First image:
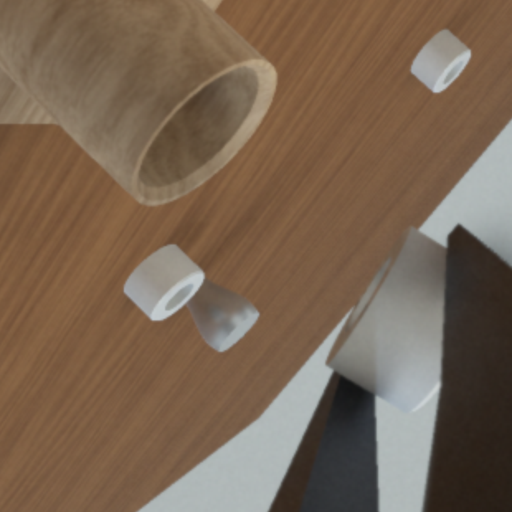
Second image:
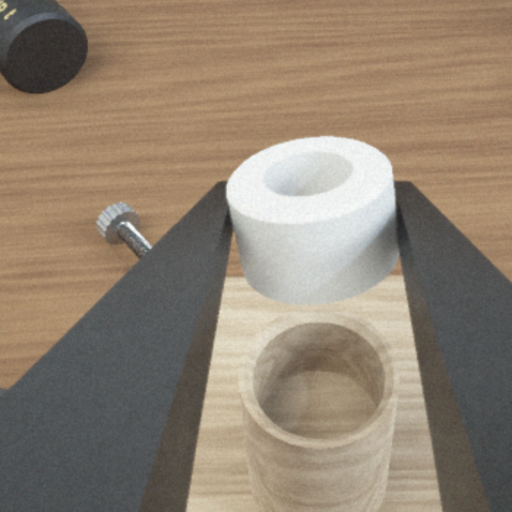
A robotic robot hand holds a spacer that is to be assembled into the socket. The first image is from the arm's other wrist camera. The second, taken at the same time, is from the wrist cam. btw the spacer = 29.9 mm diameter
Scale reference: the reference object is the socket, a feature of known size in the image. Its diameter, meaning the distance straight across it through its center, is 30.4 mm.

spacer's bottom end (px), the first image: (367,294)
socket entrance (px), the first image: (207,135)
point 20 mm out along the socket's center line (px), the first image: (281,204)
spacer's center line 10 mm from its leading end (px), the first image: (414,322)
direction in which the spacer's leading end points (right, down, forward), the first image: [-0.85, -0.52, -0.10]
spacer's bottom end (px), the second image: (320,254)
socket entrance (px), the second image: (319,372)
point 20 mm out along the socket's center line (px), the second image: (319,319)
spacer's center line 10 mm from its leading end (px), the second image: (313,209)
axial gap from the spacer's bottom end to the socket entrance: 44.1 mm
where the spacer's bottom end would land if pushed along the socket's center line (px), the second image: (319,382)
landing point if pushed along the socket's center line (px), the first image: (200,135)
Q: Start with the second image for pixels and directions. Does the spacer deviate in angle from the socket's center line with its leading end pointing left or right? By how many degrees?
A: 8° right
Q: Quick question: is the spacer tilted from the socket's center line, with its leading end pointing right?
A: yes
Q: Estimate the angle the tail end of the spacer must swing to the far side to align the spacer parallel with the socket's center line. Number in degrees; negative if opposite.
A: -15
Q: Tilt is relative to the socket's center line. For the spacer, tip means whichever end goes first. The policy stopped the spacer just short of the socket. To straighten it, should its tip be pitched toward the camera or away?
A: Its tip should be pitched away from the camera.
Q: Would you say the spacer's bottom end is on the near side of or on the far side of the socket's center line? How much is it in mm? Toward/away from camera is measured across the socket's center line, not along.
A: 2.6 mm to the near side
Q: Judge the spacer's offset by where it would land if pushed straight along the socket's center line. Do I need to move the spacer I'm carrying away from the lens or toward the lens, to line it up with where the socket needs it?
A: I need to move it away from the lens.
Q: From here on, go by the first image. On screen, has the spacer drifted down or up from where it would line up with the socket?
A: Down
